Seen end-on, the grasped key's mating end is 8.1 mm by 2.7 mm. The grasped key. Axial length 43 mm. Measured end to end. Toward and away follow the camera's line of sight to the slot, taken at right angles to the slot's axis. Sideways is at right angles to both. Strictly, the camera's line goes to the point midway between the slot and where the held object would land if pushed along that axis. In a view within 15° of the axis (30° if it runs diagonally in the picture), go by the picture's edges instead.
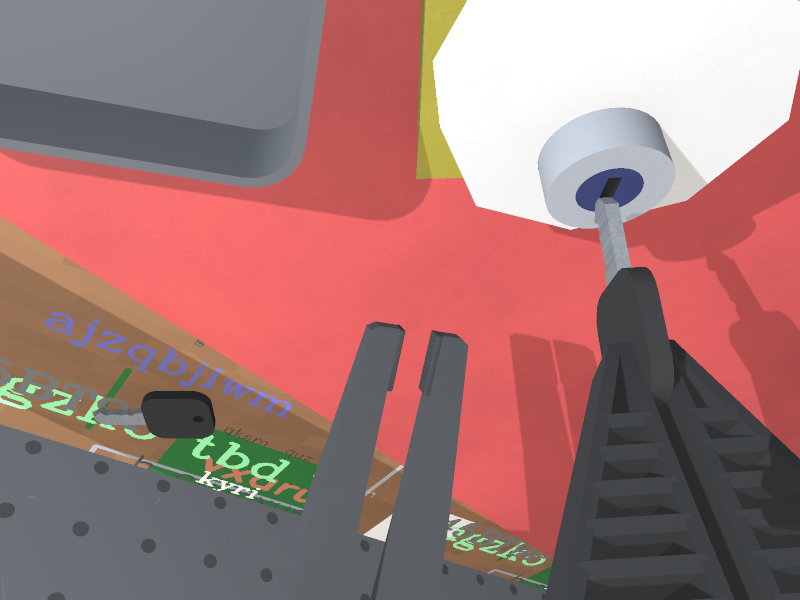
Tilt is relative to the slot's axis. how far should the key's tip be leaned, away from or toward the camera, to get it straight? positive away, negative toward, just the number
+8.0°
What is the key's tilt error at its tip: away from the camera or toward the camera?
The tip is off by 8.0° toward the camera.
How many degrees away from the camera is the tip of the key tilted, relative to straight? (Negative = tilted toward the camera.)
-8.0°
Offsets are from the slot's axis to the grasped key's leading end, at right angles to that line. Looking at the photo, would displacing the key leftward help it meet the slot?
No
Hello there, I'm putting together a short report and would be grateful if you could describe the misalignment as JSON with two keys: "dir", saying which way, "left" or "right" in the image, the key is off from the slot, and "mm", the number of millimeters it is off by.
{"dir": "left", "mm": 1.6}
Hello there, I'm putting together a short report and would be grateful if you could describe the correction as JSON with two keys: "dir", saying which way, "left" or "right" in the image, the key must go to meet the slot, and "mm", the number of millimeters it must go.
{"dir": "right", "mm": 1.6}
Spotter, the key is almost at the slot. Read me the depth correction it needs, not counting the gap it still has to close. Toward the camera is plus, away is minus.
-4.9 mm
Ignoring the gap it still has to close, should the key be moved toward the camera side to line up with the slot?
No
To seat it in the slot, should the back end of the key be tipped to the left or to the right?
right
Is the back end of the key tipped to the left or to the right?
left
